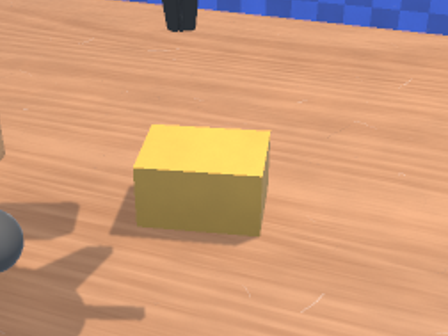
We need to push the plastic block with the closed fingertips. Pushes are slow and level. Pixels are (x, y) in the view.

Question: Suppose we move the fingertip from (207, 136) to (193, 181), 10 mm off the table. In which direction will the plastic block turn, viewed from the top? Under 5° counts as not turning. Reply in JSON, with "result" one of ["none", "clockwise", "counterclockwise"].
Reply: {"result": "counterclockwise"}
